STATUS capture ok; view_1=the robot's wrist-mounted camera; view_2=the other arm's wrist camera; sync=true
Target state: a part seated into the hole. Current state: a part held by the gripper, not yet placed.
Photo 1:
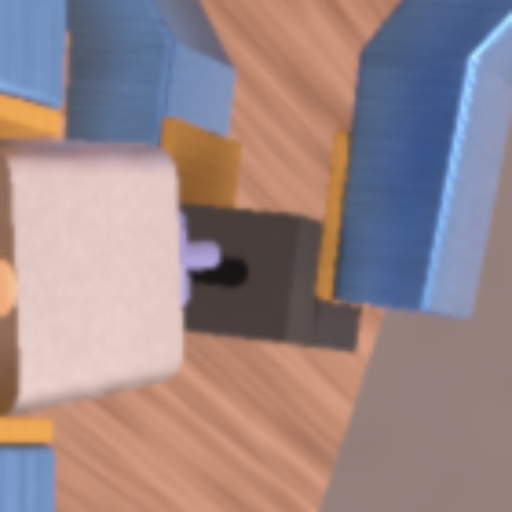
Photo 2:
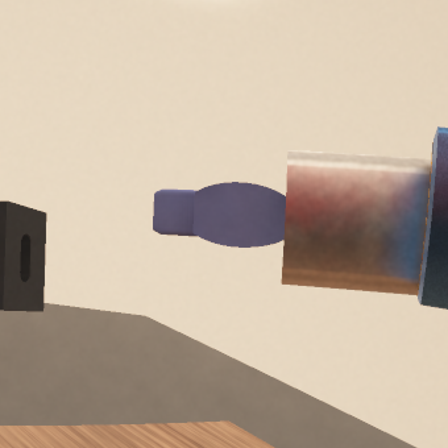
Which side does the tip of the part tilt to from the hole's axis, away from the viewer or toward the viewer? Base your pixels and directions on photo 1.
Toward
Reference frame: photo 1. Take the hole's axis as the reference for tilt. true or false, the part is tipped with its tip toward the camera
true
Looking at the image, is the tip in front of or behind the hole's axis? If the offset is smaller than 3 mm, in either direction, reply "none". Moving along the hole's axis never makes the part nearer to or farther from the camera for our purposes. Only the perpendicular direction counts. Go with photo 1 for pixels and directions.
In front
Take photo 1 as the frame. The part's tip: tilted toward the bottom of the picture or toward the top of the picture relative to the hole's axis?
Up
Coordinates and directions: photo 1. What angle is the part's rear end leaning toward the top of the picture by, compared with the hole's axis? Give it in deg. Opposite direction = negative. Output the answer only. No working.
-9
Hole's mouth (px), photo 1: [210, 269]
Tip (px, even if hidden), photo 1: [189, 254]
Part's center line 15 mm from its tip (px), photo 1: [93, 263]
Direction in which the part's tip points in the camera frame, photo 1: [0.47, -0.08, 0.88]
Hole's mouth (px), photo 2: [26, 258]
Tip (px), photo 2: [154, 211]
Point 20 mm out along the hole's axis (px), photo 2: [152, 255]
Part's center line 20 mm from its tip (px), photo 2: [302, 219]
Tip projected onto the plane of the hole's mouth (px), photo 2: [27, 218]
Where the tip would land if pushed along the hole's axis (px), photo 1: [274, 276]
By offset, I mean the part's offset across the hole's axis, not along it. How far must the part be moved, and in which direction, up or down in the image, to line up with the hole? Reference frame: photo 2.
6.0 mm down
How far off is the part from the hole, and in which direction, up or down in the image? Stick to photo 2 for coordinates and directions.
6.0 mm up
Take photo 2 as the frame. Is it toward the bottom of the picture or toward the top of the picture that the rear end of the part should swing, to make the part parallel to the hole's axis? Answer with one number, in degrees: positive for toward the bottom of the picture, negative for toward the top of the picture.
-5
